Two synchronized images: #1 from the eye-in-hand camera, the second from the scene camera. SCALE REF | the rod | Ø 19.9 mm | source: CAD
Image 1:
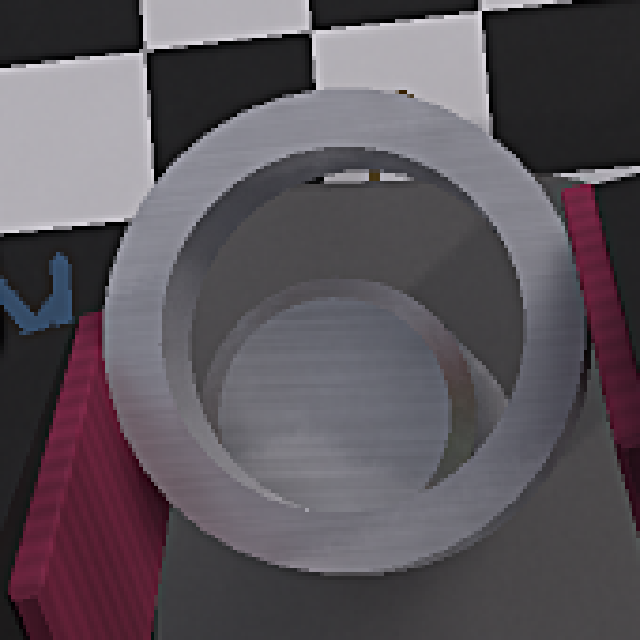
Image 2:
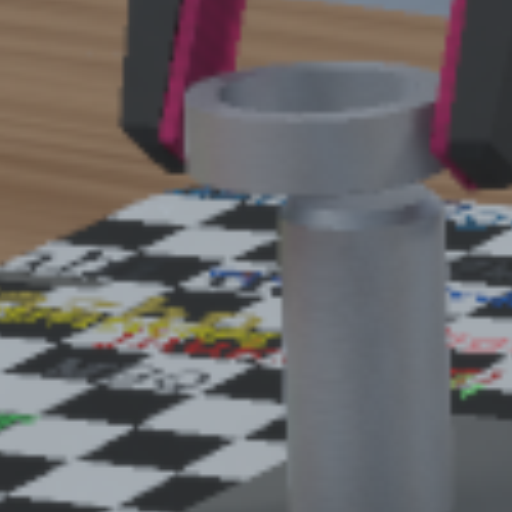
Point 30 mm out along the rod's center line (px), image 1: (253, 376)
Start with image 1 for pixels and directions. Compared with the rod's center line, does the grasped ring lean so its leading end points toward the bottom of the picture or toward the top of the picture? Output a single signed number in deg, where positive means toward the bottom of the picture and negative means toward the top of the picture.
0
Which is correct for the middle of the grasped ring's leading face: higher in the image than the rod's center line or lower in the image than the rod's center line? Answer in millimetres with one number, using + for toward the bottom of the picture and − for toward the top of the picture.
-5
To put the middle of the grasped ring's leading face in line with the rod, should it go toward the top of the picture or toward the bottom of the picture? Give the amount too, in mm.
5 mm down
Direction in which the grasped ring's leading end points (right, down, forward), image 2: [0.02, 0.99, 0.15]
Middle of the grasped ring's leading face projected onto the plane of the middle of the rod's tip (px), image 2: (321, 201)
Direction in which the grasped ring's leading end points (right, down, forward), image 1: [0.14, 0.11, 0.98]
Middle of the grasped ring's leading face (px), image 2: (320, 165)
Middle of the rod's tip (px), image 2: (361, 194)
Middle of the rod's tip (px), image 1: (333, 414)
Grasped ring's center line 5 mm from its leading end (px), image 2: (318, 124)
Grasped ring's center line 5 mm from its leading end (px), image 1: (350, 335)
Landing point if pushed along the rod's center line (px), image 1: (369, 349)
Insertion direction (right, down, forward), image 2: [0.02, 0.99, 0.15]
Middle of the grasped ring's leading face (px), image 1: (360, 342)
